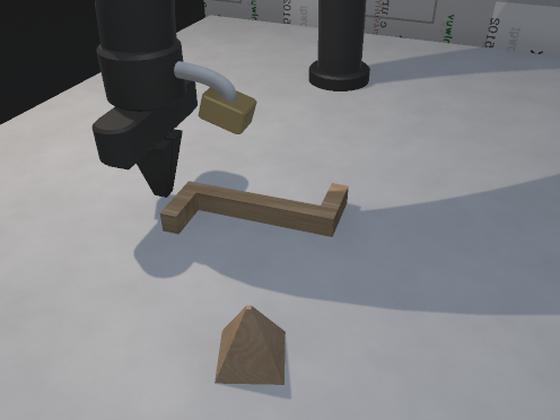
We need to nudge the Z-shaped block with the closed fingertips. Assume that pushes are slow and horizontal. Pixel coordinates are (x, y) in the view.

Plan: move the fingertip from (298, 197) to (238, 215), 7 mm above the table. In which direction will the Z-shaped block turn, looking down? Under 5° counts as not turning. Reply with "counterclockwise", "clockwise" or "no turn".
no turn
